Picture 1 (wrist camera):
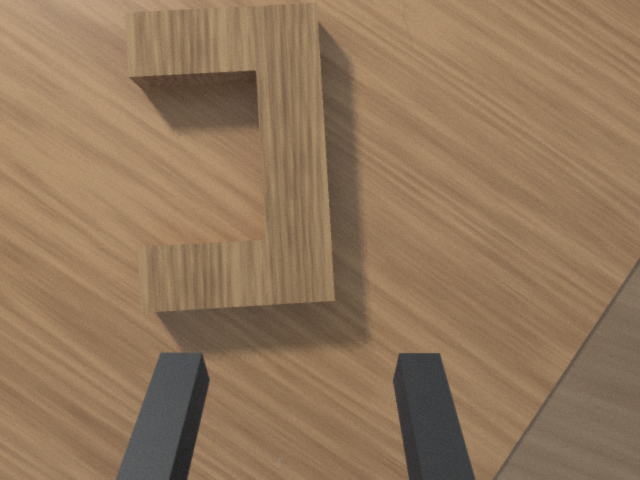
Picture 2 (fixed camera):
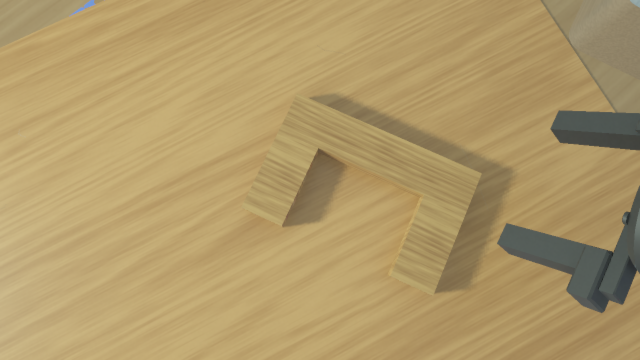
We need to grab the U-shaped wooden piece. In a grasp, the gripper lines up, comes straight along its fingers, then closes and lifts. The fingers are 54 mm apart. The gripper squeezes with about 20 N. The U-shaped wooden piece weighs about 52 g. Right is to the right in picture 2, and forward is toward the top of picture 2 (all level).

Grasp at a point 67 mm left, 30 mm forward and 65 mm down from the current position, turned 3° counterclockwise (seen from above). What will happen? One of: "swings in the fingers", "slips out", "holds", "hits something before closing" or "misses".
holds
